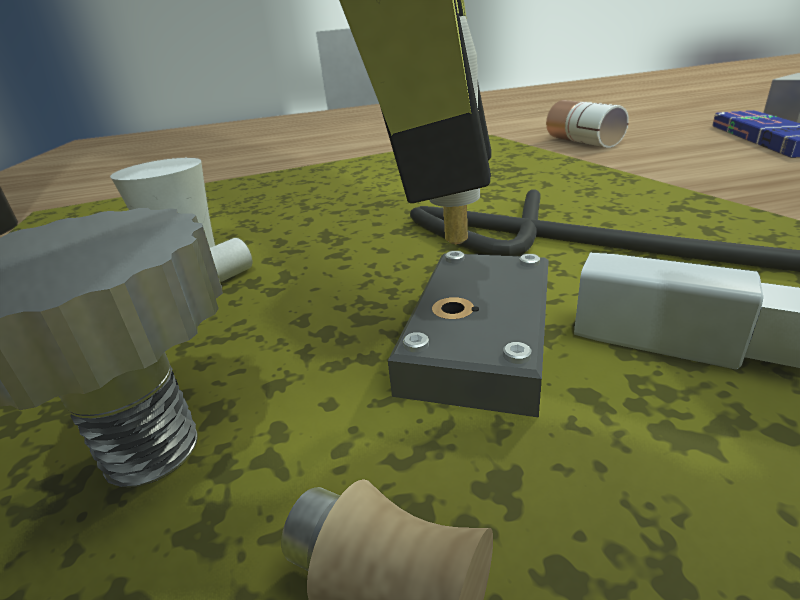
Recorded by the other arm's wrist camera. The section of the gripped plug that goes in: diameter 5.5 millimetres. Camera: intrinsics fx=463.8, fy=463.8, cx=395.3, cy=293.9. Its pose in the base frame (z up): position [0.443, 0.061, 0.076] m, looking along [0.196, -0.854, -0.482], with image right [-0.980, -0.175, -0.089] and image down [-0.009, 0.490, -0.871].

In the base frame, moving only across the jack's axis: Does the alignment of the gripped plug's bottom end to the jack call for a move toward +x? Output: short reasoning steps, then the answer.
Move to the right ≈ -1.5 mm, along [-1.00, -0.08, 0.00]
Move away from the viewer ≈ 0.1 mm, along [0.08, -1.00, 0.00]
x: -1.5 × -1.0 + 0.1 × 0.08 = 1.5 mm
Final answer: Yes
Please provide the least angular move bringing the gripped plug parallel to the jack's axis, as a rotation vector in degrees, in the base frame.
[2, -1, 0]
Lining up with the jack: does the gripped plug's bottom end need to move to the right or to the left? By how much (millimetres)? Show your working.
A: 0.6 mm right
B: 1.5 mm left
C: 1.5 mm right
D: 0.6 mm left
Lower end at [456, 240], jack at [452, 307]
Gap along the axis ≈ 19.1 mm
Pushed straight in, it lands at [458, 307]
Its miss has a component of 5.6 px to the right
Scale that way ≈ 3.81 px/mm
Offset = 5.6 / 3.81 = 1.5 mm
Final answer: B
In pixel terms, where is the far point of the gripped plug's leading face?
[456, 237]
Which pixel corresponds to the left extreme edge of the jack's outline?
[441, 308]
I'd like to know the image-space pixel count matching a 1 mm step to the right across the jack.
3.8
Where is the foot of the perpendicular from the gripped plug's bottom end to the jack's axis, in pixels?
[450, 241]
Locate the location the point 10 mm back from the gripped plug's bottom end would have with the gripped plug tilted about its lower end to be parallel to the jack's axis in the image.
[455, 201]
